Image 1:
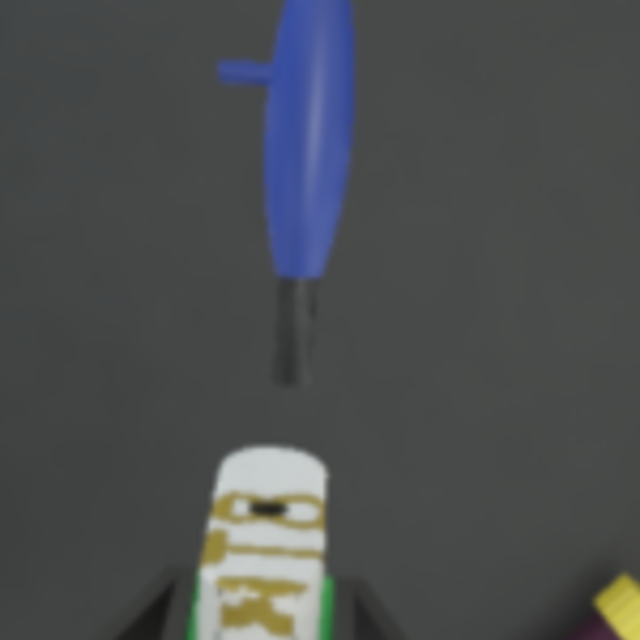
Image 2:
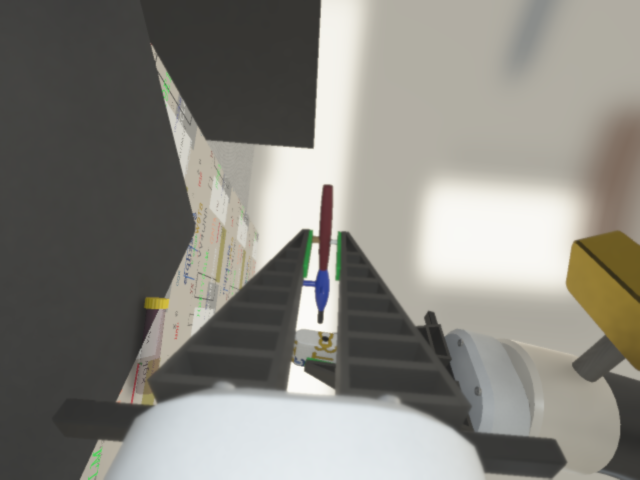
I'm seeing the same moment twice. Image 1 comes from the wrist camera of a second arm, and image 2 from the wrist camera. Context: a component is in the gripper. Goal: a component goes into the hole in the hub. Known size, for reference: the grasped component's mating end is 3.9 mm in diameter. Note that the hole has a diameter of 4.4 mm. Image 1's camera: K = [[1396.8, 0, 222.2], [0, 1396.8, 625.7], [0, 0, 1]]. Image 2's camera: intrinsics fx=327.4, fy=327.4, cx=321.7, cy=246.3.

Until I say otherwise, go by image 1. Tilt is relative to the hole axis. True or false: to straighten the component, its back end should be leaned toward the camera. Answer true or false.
true
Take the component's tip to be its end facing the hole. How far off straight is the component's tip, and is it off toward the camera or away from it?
7°, toward the camera
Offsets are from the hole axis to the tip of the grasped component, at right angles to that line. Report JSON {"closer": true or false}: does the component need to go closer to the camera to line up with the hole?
{"closer": true}
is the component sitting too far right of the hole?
yes
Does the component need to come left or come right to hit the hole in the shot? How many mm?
Left, 1.5 mm
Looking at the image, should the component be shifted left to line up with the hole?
Yes
